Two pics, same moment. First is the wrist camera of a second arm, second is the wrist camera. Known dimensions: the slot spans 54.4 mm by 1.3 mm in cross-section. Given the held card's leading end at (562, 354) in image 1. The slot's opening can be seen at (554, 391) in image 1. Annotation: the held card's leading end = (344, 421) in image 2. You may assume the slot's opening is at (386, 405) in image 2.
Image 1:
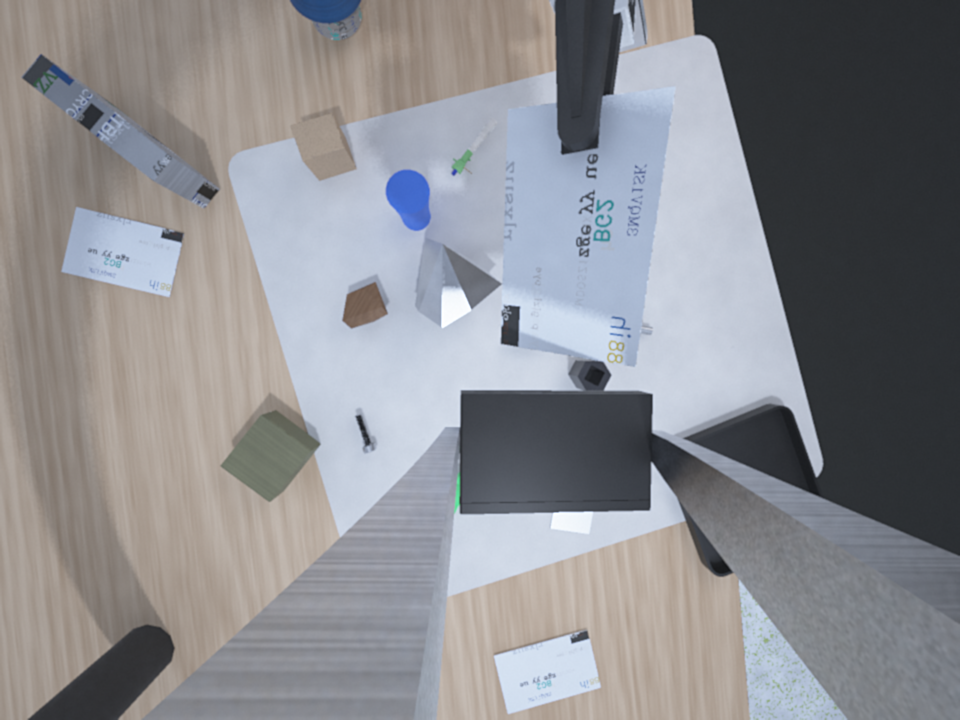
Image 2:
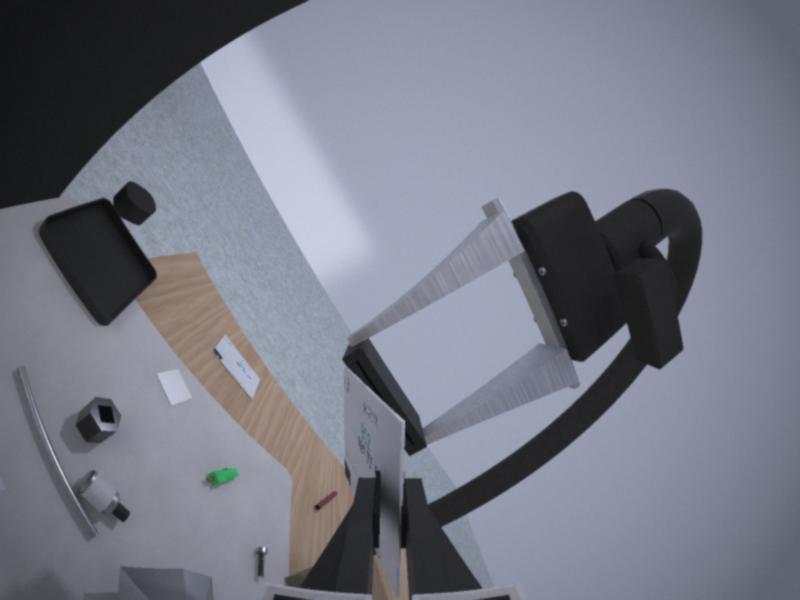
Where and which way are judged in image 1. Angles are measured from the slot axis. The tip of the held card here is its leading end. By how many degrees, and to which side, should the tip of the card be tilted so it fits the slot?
3° to the right

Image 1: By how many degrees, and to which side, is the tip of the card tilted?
3° to the left

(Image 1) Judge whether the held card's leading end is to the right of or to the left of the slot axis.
right

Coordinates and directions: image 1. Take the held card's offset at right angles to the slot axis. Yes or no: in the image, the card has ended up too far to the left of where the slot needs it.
No

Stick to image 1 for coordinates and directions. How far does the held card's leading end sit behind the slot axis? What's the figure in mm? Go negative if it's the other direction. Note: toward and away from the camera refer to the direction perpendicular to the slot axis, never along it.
20

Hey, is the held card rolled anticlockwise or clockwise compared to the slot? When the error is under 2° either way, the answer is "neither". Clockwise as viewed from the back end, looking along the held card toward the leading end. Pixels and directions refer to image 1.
clockwise

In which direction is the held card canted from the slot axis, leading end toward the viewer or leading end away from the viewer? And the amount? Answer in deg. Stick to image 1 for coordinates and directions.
away, 16°

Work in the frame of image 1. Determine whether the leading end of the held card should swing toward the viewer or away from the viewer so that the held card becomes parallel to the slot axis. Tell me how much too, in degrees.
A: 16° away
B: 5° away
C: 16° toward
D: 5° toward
C
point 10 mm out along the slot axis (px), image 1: (555, 362)
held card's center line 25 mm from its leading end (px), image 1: (568, 289)
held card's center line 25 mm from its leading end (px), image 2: (354, 440)
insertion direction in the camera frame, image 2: [-0.05, -0.09, 0.99]
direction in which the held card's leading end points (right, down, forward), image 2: [-0.30, 0.05, 0.95]
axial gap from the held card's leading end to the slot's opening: 13 mm
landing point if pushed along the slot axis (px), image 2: (347, 411)
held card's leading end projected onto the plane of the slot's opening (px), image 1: (562, 386)

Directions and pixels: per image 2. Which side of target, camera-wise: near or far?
Far.

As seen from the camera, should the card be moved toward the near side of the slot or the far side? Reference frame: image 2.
near
